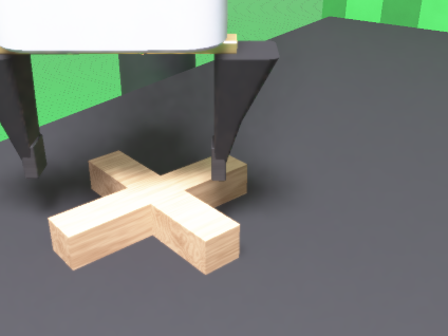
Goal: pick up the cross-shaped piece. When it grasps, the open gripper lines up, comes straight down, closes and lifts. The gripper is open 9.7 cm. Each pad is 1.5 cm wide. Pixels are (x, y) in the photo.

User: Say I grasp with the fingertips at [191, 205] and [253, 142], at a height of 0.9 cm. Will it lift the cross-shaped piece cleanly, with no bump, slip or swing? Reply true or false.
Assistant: false
